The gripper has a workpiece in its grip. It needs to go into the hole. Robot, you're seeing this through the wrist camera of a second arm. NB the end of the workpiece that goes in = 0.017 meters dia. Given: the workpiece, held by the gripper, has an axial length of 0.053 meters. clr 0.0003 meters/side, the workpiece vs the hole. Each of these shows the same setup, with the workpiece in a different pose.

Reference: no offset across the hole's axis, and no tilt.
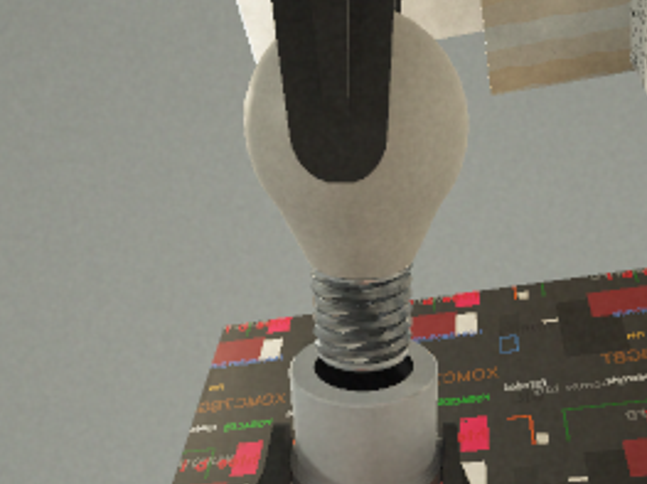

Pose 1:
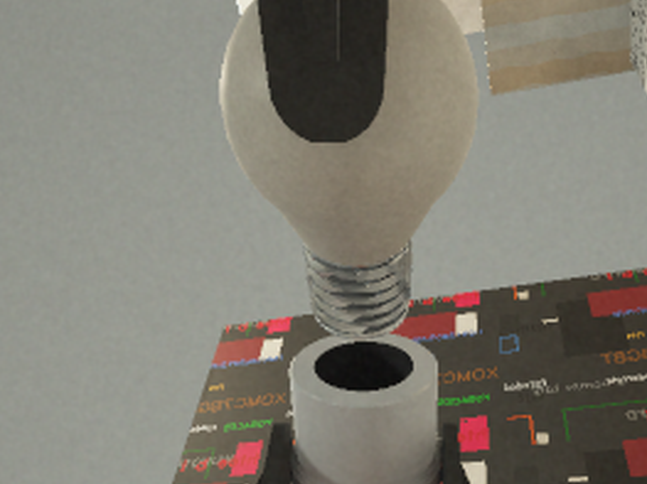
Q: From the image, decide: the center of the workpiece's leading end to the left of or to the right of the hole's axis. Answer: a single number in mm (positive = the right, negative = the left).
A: -0.3
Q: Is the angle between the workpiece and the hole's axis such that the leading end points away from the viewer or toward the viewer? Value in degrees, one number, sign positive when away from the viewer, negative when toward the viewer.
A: +20

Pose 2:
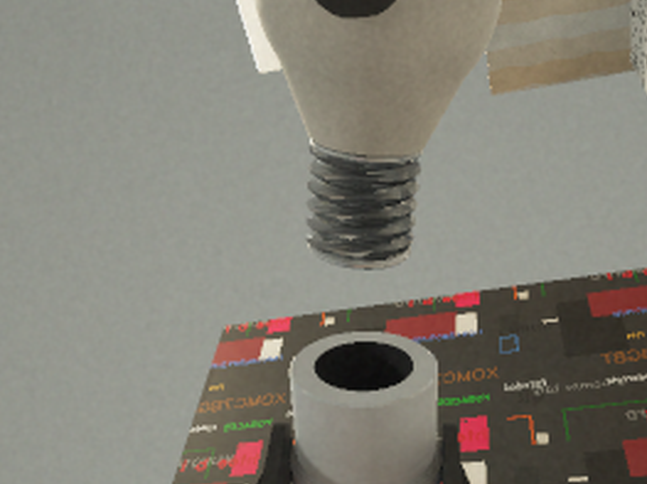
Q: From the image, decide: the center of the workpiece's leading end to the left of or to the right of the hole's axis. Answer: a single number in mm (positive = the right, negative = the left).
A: -0.3
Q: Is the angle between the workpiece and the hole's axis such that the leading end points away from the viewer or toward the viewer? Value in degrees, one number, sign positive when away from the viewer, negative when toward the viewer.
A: +1
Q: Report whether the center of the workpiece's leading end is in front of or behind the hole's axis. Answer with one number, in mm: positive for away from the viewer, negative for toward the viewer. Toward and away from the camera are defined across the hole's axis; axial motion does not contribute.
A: -2.3

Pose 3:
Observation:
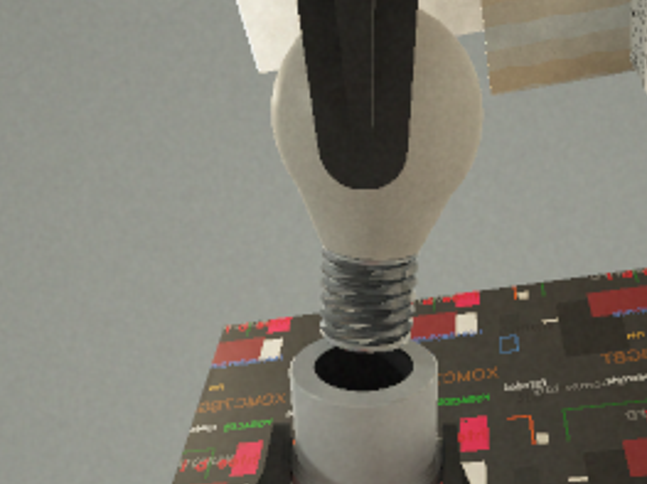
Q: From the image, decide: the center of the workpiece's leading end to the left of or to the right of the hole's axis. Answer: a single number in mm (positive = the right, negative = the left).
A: +0.5
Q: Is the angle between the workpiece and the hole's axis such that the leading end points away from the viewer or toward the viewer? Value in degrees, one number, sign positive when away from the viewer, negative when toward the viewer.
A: -3
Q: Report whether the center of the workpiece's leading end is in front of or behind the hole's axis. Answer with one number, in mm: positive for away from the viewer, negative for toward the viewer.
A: +5.7

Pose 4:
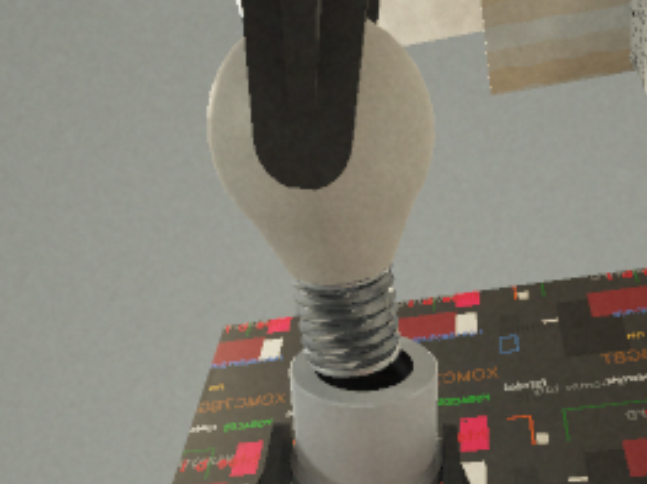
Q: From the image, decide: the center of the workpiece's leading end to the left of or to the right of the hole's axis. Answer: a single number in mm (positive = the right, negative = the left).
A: -1.8
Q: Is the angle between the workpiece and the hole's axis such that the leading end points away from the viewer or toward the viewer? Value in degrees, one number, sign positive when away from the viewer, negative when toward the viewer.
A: 0
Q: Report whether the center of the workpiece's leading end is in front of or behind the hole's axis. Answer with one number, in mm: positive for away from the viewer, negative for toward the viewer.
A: -1.4

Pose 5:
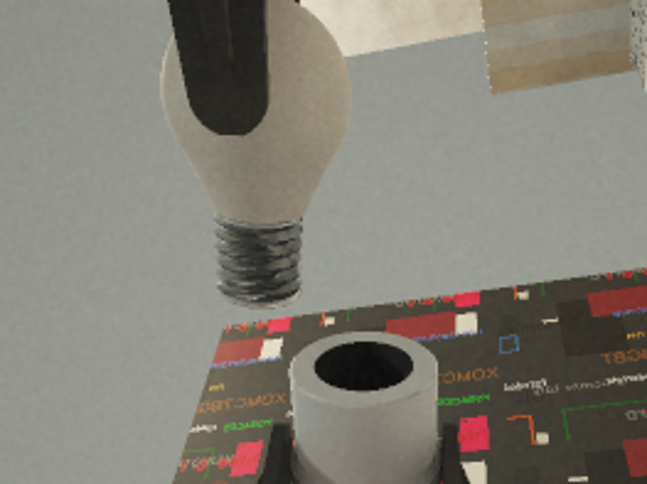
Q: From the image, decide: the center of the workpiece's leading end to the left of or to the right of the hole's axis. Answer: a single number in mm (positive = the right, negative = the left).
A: -18.4
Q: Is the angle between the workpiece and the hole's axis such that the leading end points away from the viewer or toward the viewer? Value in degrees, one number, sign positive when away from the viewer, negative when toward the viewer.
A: -2
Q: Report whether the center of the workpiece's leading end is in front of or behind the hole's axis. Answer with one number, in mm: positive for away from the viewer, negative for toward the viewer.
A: +26.7
